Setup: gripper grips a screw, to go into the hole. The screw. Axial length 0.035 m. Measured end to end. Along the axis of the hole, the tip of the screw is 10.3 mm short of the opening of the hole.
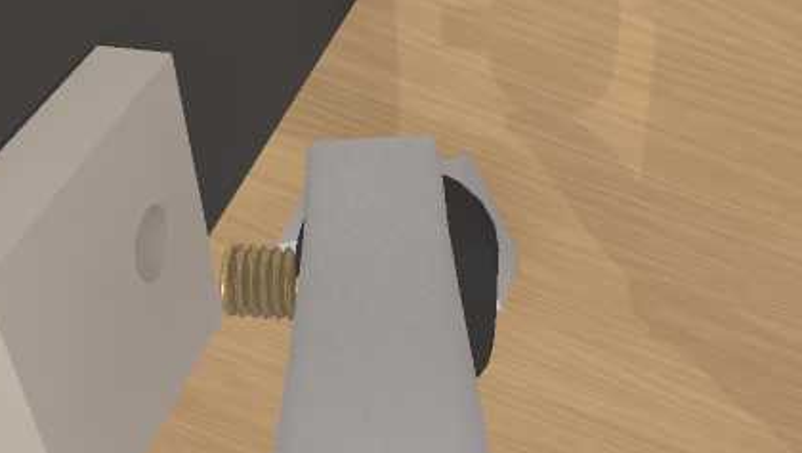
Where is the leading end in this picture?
[229, 279]

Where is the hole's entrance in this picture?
[153, 243]

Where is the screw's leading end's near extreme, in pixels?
[219, 278]

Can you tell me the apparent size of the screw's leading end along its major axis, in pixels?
72 px

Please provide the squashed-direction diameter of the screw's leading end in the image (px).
19 px

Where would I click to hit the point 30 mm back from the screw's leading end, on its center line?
[454, 293]

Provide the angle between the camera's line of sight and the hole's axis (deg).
65°

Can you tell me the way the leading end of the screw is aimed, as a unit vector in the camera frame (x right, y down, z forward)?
[-0.99, -0.06, 0.08]

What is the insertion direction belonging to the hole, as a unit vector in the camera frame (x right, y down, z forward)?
[-0.97, -0.14, 0.19]

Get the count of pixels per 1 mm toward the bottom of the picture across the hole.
7.6

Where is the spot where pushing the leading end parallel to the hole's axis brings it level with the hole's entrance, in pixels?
[157, 269]

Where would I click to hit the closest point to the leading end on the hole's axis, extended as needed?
[226, 253]

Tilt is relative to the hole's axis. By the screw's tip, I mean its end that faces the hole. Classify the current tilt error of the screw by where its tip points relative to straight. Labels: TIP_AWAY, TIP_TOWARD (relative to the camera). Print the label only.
TIP_TOWARD

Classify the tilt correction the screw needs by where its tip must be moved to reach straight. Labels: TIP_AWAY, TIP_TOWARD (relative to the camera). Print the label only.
TIP_AWAY

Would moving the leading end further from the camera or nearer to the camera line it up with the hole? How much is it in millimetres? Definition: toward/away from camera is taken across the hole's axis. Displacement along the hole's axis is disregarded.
Nearer, 2.3 mm

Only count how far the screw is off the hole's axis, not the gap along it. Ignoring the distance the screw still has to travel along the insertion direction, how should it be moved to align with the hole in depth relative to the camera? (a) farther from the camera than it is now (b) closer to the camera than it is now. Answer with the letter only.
b

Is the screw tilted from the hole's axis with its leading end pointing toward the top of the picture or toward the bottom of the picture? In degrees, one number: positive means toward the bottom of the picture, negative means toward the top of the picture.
5
